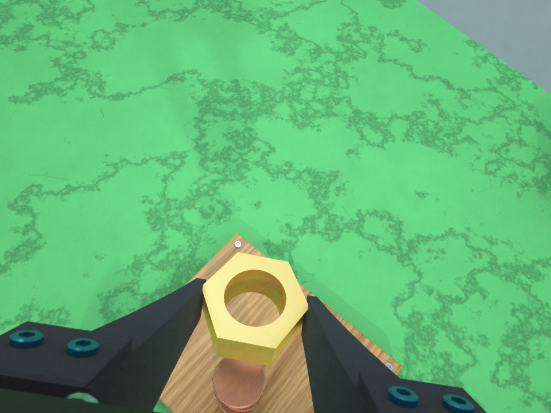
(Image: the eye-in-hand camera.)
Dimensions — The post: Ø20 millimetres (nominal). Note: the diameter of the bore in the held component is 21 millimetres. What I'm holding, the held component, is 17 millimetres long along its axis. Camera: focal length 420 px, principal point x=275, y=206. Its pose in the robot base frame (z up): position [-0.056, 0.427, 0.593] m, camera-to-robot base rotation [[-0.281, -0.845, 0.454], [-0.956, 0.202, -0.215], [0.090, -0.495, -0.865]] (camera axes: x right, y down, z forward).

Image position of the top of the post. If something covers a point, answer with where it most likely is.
x=239, y=379

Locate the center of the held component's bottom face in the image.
x=251, y=318

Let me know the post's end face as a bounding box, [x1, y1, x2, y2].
[214, 353, 264, 406]

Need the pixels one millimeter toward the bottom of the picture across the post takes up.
3.0

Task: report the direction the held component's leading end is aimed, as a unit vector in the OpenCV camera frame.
[-0.12, 0.62, 0.77]

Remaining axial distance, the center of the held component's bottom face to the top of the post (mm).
Unclear when looking along the axis: probably 0 to 16 mm. A look from the side would help.

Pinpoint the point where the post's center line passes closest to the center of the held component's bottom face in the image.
x=239, y=375

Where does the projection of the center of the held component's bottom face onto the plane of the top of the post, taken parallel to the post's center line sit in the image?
x=250, y=324

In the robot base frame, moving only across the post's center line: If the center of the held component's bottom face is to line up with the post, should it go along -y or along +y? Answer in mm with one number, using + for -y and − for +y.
-8.9

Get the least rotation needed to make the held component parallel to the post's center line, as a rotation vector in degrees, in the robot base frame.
[-4, -8, 0]

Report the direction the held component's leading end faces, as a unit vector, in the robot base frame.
[-0.14, 0.07, -0.99]

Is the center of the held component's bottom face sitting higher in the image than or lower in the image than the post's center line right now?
higher

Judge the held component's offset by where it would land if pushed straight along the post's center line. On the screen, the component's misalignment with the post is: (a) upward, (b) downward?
(a) upward

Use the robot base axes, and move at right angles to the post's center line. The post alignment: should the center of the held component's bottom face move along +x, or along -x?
-x

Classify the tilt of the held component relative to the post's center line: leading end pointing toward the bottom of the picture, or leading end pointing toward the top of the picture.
down

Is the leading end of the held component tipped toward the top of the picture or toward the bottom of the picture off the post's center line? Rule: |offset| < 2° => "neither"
down
